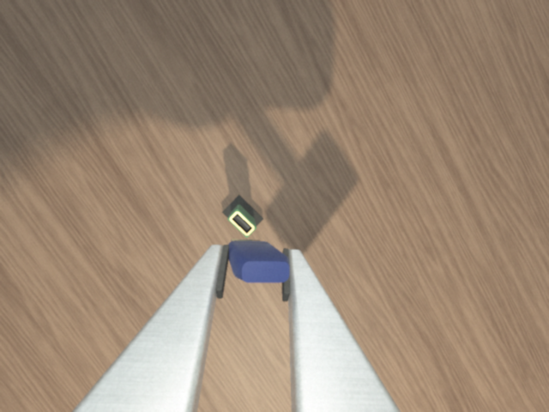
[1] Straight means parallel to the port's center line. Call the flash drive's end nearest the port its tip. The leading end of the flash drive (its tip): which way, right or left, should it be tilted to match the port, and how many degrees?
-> Right, 7°
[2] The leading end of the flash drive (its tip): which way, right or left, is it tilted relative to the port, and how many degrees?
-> Left, 7°
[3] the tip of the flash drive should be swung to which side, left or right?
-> right
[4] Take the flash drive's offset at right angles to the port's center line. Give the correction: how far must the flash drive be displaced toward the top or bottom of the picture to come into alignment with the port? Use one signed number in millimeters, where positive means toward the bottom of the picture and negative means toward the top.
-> -3.1 mm
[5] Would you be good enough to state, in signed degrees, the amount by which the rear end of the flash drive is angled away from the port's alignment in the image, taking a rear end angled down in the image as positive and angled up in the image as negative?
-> -3°
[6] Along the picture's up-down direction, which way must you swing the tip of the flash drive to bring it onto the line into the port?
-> Upward
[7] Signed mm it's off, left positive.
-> -1.7 mm
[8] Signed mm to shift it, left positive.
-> 1.7 mm
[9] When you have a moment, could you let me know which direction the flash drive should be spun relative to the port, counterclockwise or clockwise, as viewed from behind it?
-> Clockwise
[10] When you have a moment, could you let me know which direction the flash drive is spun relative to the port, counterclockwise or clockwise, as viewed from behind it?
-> Counterclockwise
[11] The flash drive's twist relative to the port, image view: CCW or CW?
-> CCW
